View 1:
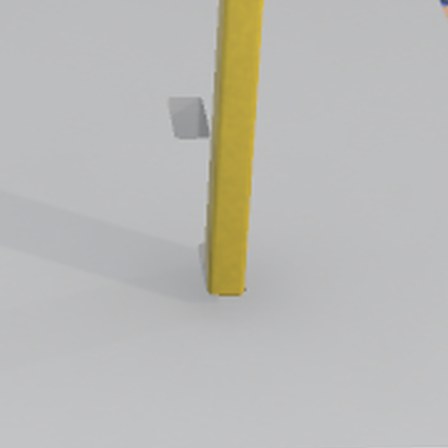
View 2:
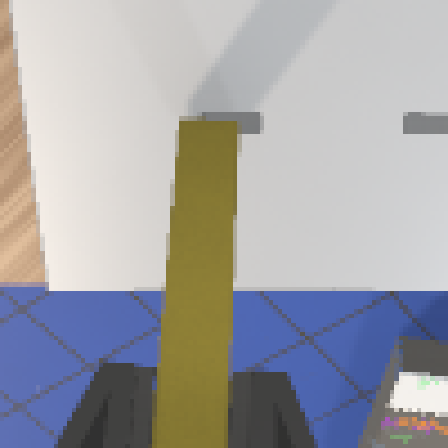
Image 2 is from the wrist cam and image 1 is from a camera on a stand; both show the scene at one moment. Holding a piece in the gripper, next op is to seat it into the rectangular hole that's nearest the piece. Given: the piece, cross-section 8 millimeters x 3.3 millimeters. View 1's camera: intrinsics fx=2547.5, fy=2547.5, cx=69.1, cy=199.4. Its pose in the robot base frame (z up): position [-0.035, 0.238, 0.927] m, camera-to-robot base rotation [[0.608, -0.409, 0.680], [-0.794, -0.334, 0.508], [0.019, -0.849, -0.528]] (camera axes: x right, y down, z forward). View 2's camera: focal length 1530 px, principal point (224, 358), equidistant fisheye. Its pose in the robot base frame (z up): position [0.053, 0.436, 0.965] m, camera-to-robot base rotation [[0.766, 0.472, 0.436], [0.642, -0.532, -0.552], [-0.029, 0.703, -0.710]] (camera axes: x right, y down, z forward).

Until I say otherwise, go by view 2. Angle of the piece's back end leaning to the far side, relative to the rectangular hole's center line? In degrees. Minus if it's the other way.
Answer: 0

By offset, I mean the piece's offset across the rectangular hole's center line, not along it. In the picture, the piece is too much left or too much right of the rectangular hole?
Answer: Too much left

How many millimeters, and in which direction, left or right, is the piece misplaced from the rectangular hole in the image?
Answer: 2.8 mm, left

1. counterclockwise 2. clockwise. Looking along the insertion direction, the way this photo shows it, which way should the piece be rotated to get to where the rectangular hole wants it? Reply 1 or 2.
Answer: 1

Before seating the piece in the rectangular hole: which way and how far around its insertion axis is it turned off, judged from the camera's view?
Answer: clockwise 5°

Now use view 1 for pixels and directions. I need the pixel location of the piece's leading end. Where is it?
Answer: (224, 272)

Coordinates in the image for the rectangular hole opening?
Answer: (221, 267)

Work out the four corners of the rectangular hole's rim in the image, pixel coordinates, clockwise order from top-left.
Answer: (196, 243), (235, 242), (247, 293), (207, 293)

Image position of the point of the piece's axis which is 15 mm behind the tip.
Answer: (233, 126)

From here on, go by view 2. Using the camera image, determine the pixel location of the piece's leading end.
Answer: (208, 128)

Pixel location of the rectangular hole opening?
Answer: (230, 123)

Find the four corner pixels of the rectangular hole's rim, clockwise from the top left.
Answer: (198, 112), (261, 112), (261, 134), (199, 134)

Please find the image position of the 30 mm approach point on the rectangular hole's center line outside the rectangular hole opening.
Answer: (223, 273)

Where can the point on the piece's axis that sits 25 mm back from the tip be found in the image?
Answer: (201, 252)

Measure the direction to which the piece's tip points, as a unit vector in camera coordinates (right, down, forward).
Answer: [0.03, -0.70, 0.71]

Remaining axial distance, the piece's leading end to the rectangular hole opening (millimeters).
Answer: 1.4 mm

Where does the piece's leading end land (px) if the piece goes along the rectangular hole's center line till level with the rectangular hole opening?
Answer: (209, 122)

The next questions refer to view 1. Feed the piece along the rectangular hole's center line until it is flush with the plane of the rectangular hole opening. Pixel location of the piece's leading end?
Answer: (223, 284)
